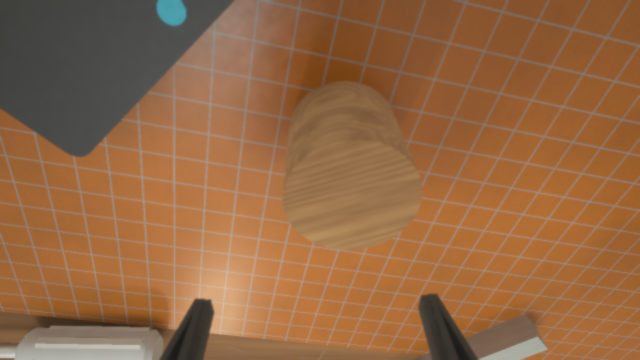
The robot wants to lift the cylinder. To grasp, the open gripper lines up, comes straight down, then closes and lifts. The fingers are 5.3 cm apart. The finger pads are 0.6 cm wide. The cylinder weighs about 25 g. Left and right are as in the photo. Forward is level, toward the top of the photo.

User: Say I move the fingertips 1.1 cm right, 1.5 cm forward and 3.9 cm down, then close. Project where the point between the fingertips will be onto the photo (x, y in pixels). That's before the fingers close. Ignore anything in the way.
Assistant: (349, 168)

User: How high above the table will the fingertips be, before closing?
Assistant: 1.8 cm

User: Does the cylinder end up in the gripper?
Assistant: Yes
